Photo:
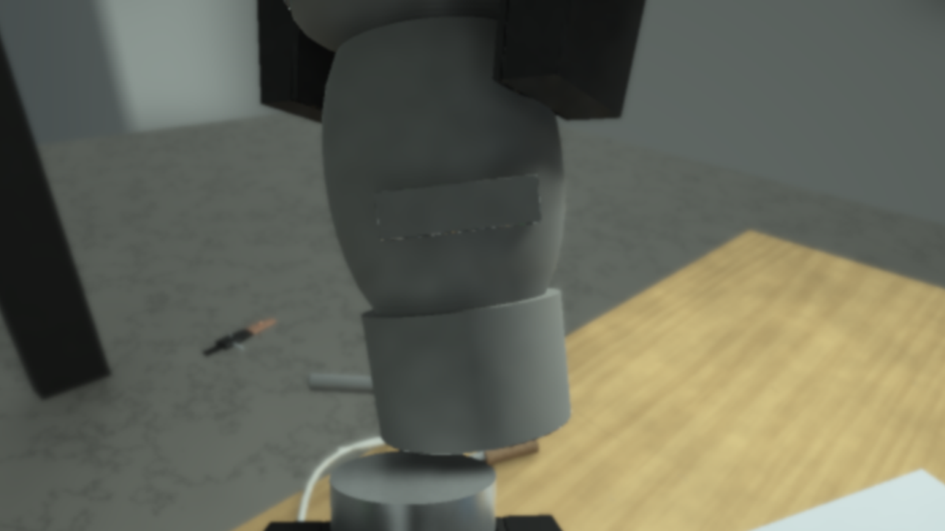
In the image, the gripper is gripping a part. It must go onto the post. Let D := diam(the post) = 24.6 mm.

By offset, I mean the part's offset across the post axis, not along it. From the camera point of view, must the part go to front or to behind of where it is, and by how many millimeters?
To front, 16.0 mm
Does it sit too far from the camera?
Yes.
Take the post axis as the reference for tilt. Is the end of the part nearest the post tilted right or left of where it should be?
right
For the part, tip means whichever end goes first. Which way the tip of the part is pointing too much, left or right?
It points too much to the right.
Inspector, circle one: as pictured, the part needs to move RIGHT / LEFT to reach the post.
Left
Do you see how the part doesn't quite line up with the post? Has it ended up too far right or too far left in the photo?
It's ended up too far right.
